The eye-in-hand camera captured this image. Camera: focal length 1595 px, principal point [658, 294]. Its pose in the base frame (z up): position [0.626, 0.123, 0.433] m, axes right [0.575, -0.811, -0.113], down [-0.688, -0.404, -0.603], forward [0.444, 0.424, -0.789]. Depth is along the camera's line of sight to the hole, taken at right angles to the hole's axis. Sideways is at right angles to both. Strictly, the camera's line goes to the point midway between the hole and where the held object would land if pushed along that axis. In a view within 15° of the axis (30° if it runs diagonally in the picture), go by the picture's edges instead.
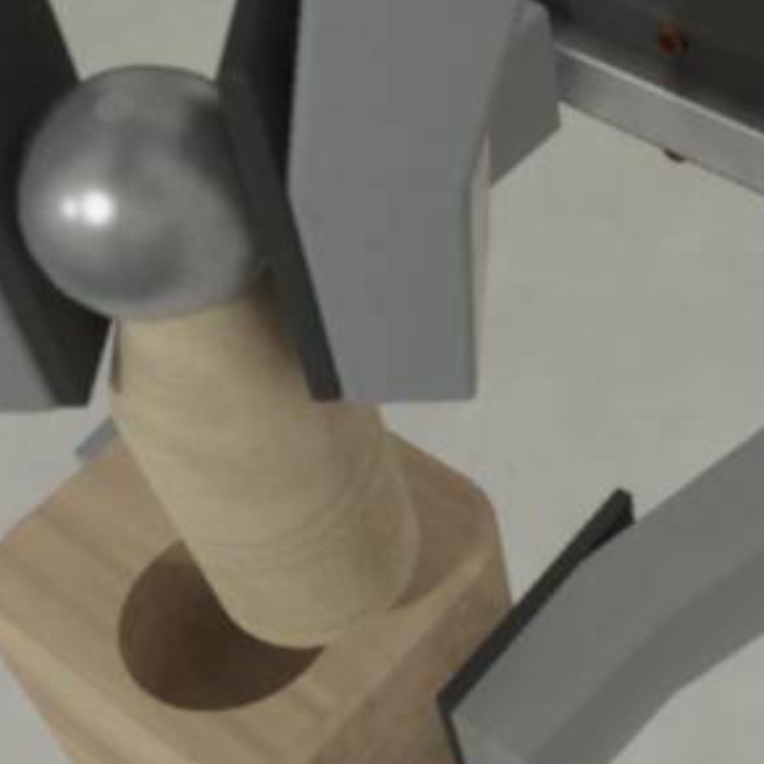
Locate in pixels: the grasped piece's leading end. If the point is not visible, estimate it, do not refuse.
[317, 553]
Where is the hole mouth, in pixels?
[229, 611]
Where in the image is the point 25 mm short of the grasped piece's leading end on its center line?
[255, 415]
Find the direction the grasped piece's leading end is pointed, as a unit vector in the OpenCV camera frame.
[0.03, 0.58, 0.81]
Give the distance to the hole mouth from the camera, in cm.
16.2 cm
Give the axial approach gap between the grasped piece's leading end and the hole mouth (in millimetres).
5.0
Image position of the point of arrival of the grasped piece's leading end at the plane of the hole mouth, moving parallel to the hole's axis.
[327, 581]
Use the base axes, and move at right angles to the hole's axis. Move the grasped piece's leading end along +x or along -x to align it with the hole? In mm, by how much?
7.7 mm -x
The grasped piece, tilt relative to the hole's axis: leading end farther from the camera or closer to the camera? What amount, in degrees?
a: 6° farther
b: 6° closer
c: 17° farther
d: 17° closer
a
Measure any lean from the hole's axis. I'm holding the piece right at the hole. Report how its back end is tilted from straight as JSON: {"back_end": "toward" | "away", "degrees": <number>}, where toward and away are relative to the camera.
{"back_end": "toward", "degrees": 6}
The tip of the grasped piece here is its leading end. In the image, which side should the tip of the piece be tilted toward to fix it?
Left
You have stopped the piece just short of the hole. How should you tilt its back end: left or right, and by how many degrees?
Right, 3°
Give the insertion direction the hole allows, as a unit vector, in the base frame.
[-0.12, 0.01, -0.99]
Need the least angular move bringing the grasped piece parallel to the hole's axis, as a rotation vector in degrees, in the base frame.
[-4, 5, 1]
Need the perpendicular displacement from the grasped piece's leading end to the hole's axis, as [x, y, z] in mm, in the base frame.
[-7.7, 5.5, 1.0]
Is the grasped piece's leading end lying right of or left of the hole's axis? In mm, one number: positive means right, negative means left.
9.4
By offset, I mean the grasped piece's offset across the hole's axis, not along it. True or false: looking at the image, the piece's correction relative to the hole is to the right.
False
